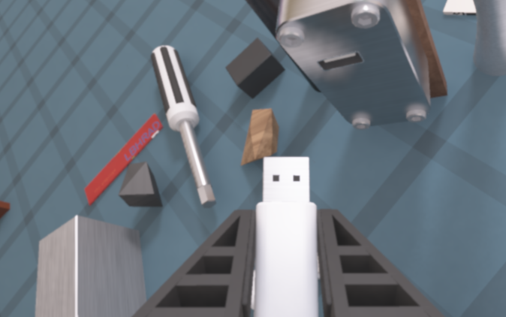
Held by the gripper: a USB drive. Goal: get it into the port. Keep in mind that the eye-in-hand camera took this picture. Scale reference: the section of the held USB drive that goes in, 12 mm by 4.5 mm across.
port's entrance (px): (340, 61)
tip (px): (286, 158)
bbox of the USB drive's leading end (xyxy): [263, 156, 309, 160]
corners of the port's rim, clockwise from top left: (317, 61), (357, 51), (363, 61), (324, 70)
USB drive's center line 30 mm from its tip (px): (286, 277)
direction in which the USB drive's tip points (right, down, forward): [0.00, -0.97, 0.26]
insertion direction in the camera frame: [0.09, -0.92, 0.38]
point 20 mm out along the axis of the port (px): (337, 121)

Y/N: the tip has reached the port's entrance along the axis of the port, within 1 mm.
no
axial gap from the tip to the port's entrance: 32.3 mm
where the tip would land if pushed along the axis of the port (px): (295, 57)
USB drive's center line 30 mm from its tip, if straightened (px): (275, 276)

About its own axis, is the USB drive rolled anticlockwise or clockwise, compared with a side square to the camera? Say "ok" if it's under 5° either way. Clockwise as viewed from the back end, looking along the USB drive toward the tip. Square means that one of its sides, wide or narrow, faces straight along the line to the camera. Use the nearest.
ok

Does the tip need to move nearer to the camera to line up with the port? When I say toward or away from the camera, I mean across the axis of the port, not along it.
no

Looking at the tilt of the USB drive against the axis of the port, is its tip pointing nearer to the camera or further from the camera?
nearer

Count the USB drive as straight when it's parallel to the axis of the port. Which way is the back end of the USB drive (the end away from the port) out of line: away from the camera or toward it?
Away from the camera

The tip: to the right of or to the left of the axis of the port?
left

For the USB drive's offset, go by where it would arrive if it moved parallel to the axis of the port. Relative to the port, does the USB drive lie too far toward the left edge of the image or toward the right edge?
It lies too far toward the left edge.

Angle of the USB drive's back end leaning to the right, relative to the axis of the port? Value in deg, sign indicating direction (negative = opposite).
+5

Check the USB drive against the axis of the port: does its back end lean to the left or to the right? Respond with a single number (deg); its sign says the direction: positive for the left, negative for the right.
-5

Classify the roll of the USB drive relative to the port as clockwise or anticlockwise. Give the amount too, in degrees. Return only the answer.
clockwise, 29°

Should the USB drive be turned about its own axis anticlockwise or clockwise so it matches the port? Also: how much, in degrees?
anticlockwise, 29°
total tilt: 9°
